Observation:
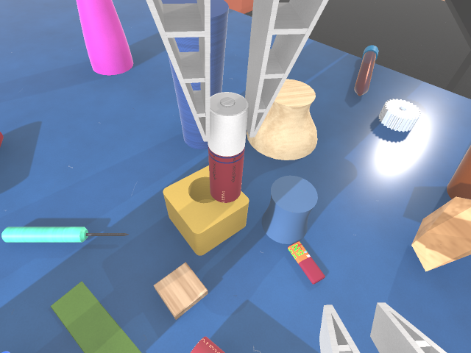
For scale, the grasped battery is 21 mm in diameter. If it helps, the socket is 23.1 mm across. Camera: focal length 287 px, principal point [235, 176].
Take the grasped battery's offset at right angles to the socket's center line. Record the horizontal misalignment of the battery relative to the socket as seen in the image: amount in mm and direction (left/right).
14 mm right
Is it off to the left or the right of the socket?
right
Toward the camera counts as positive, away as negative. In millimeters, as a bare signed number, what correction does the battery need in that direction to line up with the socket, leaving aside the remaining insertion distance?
-3
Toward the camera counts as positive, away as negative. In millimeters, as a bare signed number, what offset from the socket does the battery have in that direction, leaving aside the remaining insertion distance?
3
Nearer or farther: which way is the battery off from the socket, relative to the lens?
Nearer
